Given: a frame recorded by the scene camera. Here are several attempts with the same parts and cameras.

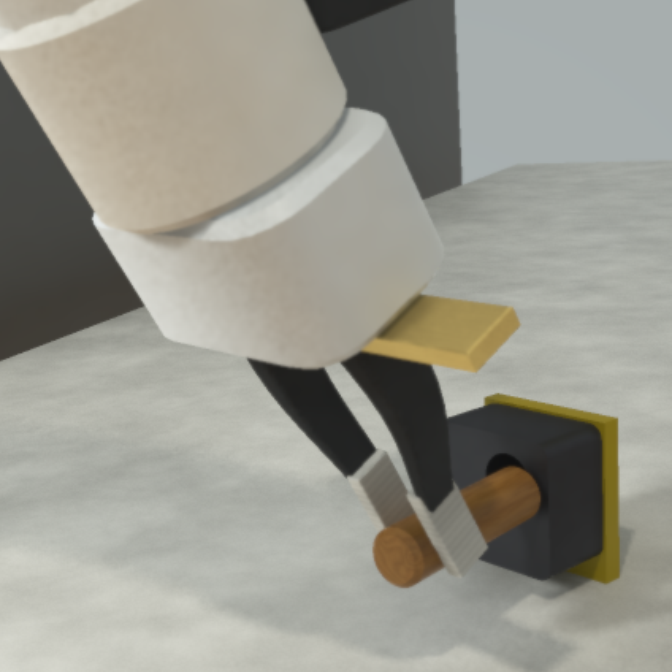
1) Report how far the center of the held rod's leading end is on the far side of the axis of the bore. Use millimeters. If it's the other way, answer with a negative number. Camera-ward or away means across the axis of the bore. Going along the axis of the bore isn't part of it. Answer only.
-5.7

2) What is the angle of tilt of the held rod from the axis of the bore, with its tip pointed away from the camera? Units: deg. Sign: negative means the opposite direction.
+9.6

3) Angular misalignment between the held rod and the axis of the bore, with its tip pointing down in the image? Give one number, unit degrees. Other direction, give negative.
-4.0
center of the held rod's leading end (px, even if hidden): (518, 492)
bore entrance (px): (507, 482)

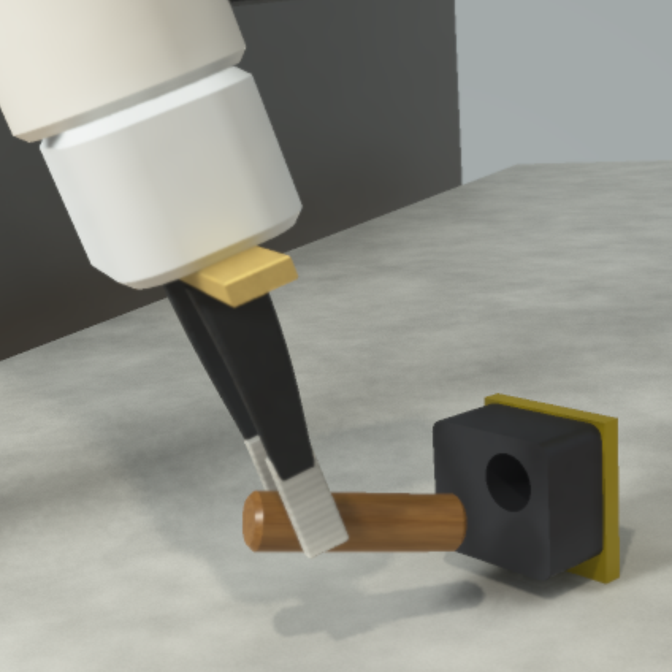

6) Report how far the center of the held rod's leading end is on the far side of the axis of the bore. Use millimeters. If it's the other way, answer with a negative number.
-0.3

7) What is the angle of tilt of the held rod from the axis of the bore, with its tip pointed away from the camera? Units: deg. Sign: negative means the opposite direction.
-14.6

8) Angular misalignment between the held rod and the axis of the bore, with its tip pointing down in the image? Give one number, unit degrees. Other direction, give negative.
+19.9
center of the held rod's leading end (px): (456, 522)
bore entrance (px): (507, 482)
